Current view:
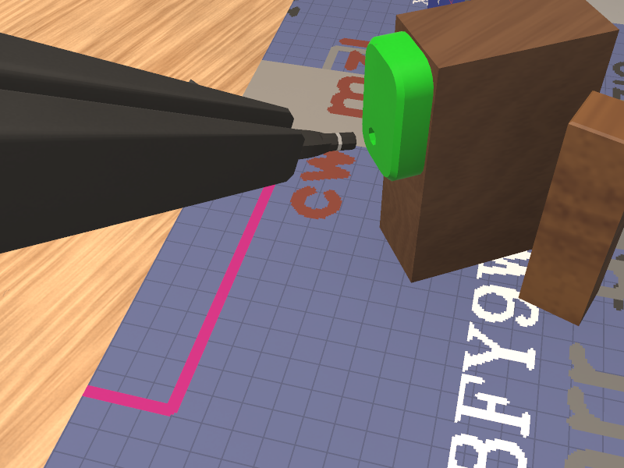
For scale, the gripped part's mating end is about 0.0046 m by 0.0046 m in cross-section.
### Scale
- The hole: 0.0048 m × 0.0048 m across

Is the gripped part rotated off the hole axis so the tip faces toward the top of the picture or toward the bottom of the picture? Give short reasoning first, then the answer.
Tip at (352, 140)
10 mm back along its center line: (318, 143)
If it were straight, that would be at (318, 148)
The difference has a component of 5.6 px toward the top of the picture
At about 3.78 px/mm, that's 5.6 / 3.78 = 1.5 mm
Its rear end leans asin(1.5 / 10) = 9° that way, so its tip points toward the bottom of the picture
Answer: Down
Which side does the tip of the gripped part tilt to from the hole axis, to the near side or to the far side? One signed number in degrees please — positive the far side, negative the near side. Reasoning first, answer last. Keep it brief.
Tip at (352, 140)
10 mm back along its center line: (318, 143)
If it were straight, that would be at (318, 148)
The difference has a component of 1.3 px to the near side
At about 0.96 px/mm, that's 1.3 / 0.96 = 1.4 mm
Its rear end leans asin(1.4 / 10) = 8° that way, so its tip points to the far side
Answer: 8
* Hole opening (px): (372, 136)
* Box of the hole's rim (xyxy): [368, 127, 375, 145]
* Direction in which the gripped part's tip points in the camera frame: [0.93, -0.10, 0.37]
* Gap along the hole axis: 5.6 mm
